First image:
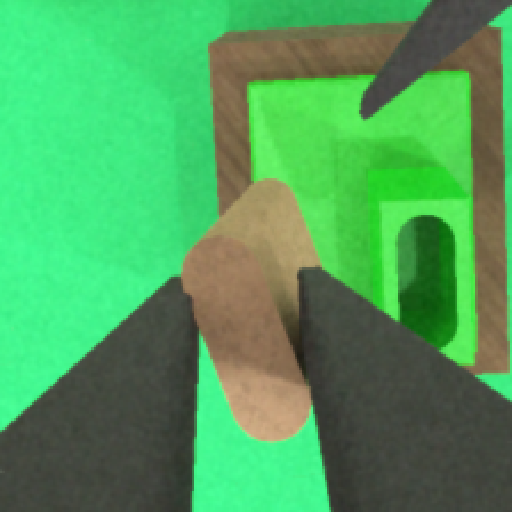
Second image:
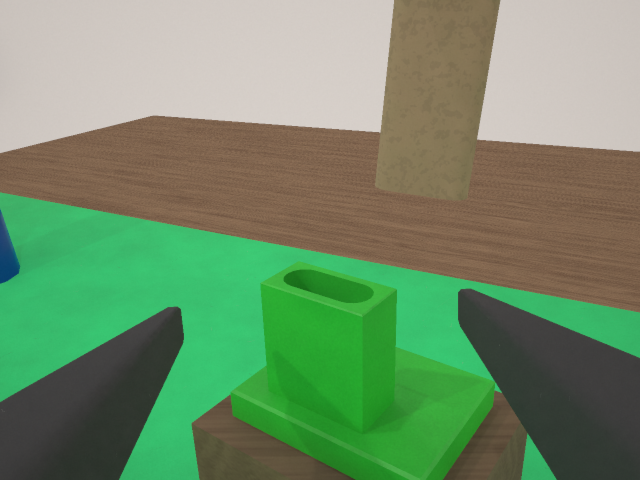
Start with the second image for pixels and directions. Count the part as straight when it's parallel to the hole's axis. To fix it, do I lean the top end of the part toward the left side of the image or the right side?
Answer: Left side
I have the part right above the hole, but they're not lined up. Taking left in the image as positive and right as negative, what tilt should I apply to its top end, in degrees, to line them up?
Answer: 5°
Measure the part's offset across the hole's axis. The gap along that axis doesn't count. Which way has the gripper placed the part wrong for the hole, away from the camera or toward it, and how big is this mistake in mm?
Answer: Away from the camera, 18 mm.
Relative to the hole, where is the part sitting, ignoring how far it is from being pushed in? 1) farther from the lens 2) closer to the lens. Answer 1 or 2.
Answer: 1
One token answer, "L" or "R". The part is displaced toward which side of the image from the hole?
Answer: R
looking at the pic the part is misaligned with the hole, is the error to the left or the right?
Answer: to the right
